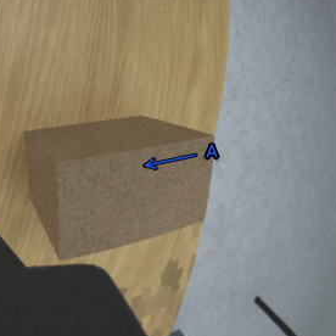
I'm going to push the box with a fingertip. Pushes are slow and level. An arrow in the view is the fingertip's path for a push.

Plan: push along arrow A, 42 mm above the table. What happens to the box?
It slides along with almost no turn.
